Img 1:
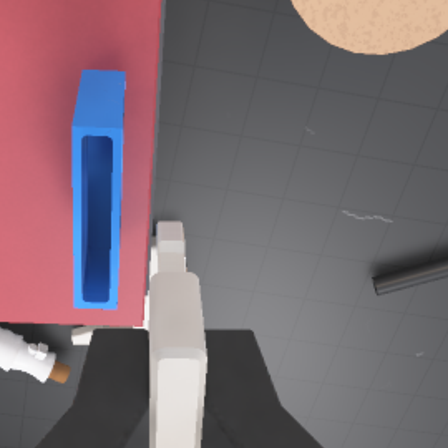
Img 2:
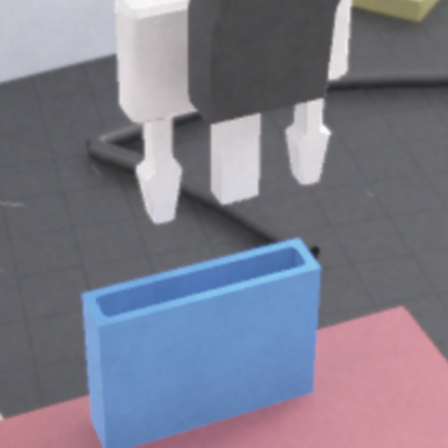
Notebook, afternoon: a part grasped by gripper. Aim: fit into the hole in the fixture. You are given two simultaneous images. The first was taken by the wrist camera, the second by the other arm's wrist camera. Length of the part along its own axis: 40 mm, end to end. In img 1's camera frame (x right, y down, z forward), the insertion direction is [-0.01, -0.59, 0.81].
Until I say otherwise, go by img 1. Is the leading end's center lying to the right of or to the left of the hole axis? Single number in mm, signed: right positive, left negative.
13.4
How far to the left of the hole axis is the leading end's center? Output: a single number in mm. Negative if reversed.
-13.4
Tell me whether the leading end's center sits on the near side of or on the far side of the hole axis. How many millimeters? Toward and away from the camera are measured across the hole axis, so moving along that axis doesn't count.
far side, 11.3 mm
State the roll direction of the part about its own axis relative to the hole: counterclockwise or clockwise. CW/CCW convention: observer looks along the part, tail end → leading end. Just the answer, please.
counterclockwise
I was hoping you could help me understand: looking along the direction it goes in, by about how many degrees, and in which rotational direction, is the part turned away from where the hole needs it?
2.0° counterclockwise
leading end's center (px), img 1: (167, 292)
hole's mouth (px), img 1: (96, 225)
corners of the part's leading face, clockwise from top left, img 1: (157, 221), (182, 221), (176, 355), (154, 355)
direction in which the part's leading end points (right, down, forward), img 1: [-0.01, -0.59, 0.81]
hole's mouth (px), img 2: (203, 280)
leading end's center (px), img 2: (234, 194)
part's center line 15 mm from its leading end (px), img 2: (235, 120)
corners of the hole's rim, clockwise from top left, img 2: (94, 297), (294, 245), (308, 264), (104, 318)
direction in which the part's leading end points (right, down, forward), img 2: [-0.03, 0.83, 0.55]
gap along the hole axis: 4.9 mm
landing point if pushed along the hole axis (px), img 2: (234, 218)
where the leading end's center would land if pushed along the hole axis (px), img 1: (166, 277)
